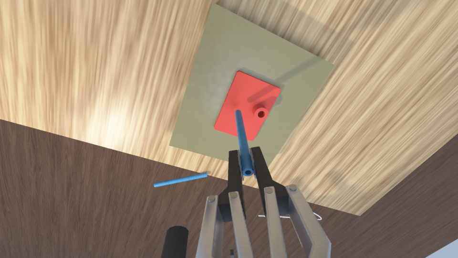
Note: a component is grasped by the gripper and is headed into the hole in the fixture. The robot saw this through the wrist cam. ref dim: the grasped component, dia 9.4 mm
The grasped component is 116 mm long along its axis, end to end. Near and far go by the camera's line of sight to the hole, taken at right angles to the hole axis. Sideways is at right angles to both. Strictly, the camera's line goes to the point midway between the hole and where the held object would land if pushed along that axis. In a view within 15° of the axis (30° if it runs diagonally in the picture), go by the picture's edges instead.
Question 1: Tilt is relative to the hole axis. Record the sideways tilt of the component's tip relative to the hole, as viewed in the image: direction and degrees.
Right, 4°
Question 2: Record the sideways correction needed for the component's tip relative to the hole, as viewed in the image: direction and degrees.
Left, 4°
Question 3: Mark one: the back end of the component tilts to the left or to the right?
left
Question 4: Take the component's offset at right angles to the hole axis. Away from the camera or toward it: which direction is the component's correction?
Away from the camera.
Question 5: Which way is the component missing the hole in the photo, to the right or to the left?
It's missing it to the left.
